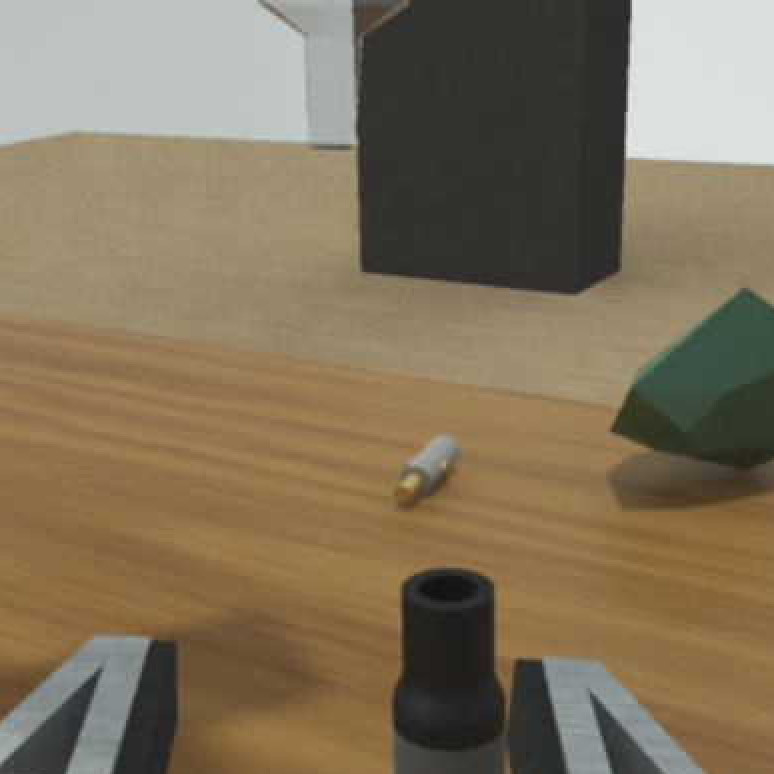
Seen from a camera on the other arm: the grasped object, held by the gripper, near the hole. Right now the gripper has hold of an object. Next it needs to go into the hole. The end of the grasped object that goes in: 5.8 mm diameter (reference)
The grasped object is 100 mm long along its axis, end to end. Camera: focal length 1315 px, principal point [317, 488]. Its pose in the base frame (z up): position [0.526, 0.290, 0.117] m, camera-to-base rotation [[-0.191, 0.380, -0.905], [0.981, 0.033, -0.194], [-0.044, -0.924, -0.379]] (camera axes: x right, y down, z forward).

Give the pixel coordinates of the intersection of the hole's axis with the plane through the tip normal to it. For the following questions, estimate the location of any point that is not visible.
[444, 123]

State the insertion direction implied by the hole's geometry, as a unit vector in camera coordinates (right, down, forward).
[0.04, 0.92, 0.38]

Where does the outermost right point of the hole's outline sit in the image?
[477, 587]

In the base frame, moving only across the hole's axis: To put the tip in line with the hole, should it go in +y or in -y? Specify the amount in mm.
+y, 9.7 mm

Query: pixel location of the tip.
[331, 147]

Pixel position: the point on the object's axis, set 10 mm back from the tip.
[332, 44]

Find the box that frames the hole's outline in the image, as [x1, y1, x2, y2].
[418, 575, 477, 602]

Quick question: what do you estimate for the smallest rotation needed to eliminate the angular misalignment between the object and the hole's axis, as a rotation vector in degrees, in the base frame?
[3, 1, 0]

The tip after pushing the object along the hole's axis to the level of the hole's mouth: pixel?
[351, 651]

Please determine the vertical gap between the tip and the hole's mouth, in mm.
58.7 mm

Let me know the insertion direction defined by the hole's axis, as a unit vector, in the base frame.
[0.00, 0.00, -1.00]

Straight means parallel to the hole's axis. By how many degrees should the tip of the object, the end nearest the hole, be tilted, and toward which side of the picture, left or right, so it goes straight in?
3° to the right

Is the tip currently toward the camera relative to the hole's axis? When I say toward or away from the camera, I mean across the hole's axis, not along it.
yes

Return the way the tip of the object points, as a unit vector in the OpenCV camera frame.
[-0.01, 0.93, 0.37]

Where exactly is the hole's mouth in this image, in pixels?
[447, 588]

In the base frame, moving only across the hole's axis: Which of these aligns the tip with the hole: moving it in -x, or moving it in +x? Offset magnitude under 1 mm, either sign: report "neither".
-x

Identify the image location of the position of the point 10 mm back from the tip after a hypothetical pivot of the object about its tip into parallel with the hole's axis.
[327, 44]
